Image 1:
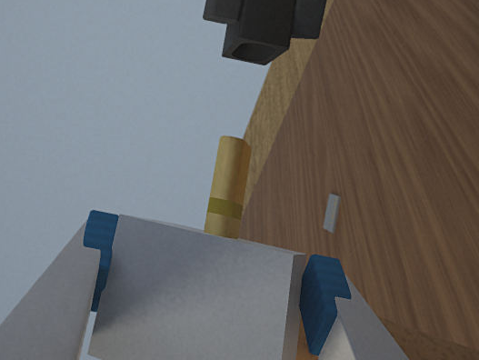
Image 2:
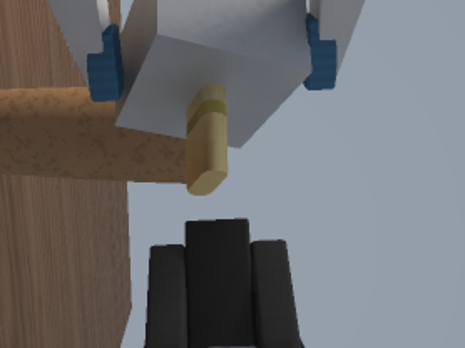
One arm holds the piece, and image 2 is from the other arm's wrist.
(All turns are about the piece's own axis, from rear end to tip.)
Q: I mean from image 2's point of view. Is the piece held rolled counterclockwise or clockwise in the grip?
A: Clockwise
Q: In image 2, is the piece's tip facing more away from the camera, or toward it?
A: Toward
